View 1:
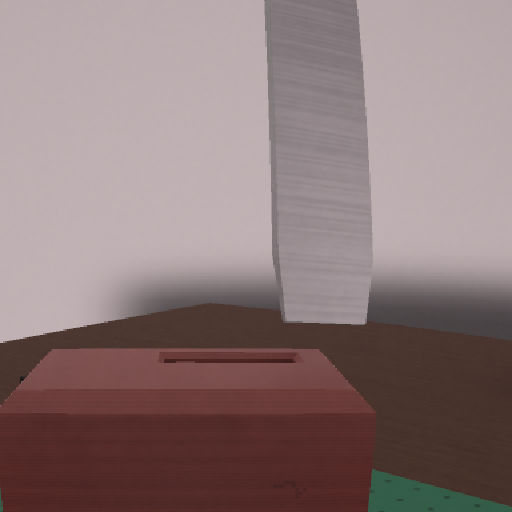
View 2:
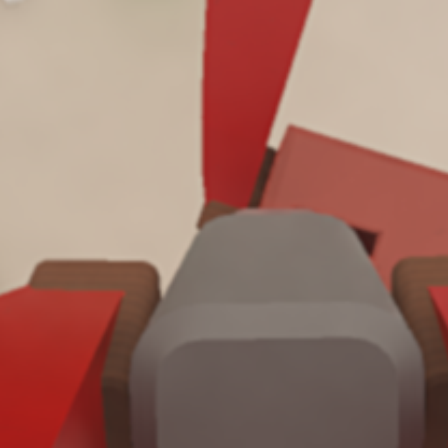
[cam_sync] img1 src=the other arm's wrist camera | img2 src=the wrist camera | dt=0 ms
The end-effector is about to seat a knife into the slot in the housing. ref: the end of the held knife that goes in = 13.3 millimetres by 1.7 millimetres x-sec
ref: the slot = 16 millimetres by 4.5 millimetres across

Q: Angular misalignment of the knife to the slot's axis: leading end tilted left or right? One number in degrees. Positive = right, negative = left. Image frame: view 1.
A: 2.0

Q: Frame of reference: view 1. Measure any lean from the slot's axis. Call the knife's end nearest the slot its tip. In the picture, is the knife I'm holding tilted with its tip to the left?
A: No

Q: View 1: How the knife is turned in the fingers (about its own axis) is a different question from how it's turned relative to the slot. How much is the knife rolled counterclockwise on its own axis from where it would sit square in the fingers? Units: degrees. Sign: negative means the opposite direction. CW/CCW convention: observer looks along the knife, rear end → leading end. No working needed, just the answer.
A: 0.0

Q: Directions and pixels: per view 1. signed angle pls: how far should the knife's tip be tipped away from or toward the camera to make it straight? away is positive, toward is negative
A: +13.7°

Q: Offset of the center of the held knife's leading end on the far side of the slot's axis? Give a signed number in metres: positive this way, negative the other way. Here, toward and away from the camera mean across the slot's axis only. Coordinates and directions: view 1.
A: 0.0017

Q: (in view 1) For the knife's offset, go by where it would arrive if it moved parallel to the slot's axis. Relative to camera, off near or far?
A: Far

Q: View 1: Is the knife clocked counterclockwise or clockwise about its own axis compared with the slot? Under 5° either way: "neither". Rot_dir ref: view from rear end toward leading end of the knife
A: counterclockwise

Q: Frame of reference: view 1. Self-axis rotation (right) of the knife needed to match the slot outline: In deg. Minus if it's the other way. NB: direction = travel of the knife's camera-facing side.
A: -18.4
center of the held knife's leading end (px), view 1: [325, 323]
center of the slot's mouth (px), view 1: [230, 357]
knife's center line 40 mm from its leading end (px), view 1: [313, 24]
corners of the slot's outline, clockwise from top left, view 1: [164, 353], [293, 353], [299, 361], [163, 361]
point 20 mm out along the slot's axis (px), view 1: [232, 189]
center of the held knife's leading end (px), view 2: [274, 211]
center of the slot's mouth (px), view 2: [333, 232]
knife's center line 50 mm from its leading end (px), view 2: [275, 251]
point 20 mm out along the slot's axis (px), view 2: [348, 219]
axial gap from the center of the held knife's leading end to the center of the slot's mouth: 0.0042 m
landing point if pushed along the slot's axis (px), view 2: [273, 214]
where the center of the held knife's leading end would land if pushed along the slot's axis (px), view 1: [323, 357]
